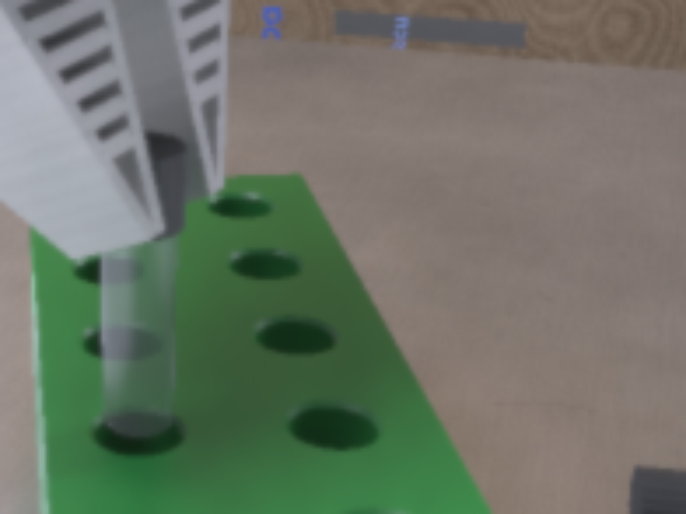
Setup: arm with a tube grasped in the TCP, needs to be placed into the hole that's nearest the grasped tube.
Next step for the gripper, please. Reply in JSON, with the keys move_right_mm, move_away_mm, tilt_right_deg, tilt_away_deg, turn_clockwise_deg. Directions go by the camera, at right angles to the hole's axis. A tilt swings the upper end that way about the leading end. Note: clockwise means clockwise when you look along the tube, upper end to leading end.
{"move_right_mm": 0.0, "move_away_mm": 0.8, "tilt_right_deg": 0, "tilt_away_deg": 0, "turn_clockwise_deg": 0}
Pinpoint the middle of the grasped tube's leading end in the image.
[138, 420]
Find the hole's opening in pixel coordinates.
[137, 430]
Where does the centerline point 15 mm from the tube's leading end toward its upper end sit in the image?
[138, 317]
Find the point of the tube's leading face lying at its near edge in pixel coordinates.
[138, 437]
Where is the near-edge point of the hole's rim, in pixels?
[137, 453]
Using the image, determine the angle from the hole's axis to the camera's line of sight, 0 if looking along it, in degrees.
59°
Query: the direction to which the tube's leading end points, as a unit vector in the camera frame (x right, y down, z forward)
[0.03, 0.93, 0.36]
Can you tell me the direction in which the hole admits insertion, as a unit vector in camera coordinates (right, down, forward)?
[0.04, 0.93, 0.36]
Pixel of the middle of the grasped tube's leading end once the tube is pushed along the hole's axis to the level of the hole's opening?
[138, 433]
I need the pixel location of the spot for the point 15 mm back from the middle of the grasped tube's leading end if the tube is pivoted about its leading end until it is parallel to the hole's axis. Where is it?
[138, 318]
